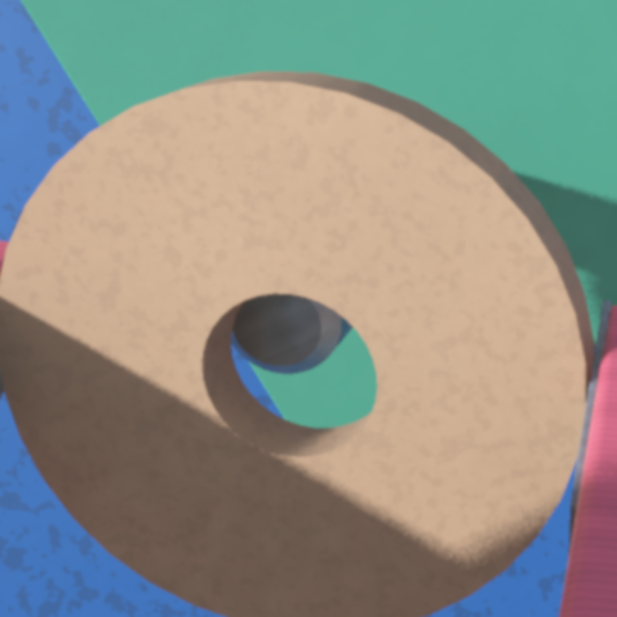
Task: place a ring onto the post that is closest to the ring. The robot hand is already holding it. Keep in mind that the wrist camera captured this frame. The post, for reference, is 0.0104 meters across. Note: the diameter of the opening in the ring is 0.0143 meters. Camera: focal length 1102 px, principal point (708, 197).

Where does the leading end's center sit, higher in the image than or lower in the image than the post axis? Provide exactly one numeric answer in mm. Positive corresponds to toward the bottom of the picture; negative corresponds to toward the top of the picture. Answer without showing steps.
2
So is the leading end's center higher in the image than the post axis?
no
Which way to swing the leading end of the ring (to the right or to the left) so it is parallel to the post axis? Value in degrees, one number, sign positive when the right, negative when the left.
-2.7
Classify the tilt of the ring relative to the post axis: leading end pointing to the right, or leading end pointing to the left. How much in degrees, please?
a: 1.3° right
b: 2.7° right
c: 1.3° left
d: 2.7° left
b
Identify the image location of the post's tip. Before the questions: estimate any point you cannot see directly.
(276, 324)
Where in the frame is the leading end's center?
(314, 351)
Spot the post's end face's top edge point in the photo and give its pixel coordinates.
(271, 282)
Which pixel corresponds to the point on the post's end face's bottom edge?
(280, 366)
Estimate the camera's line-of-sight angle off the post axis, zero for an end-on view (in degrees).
29.8
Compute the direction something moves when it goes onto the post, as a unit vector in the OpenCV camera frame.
[0.00, -0.26, 0.97]
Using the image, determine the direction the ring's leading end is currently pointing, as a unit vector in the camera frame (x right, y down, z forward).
[0.04, -0.26, 0.96]
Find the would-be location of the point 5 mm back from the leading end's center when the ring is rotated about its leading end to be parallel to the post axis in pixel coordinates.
(292, 376)
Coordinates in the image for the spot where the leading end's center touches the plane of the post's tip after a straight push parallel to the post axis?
(322, 341)
